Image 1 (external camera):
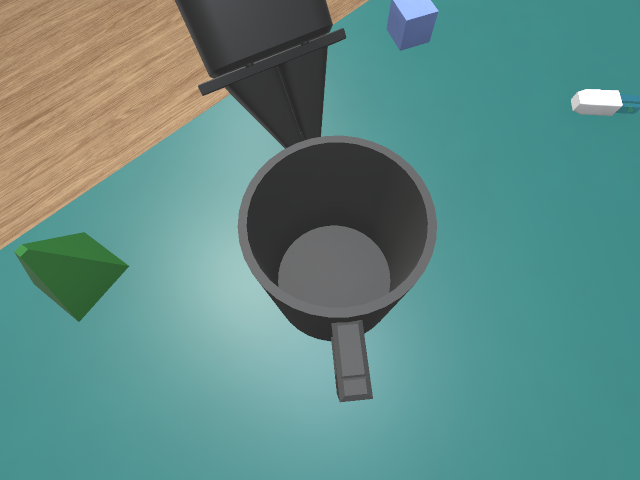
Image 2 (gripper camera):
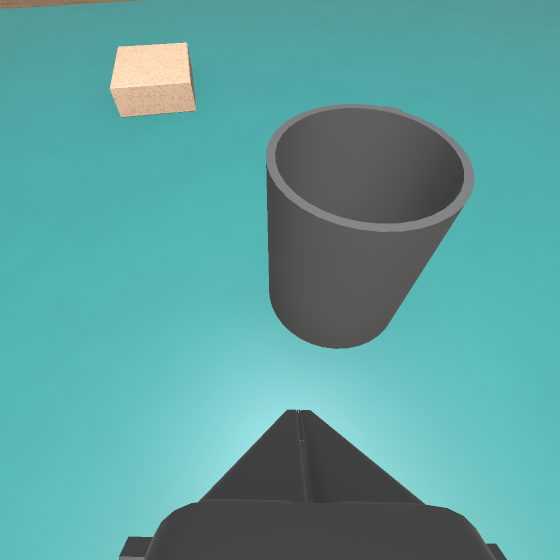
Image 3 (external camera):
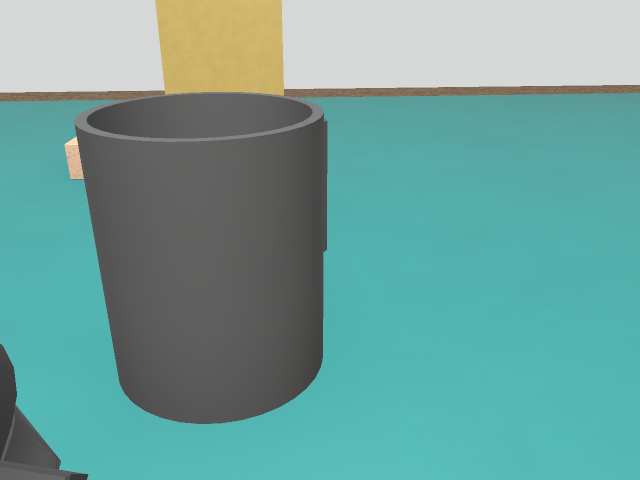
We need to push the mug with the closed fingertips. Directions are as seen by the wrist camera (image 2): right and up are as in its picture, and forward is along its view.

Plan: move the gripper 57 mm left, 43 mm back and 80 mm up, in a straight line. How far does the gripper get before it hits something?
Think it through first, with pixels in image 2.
Path of the gripper's tip: [298, 425] to [127, 233]
Height above the table: 10 mm to 90 mm
Nothing is in the way.
Answer: All the way
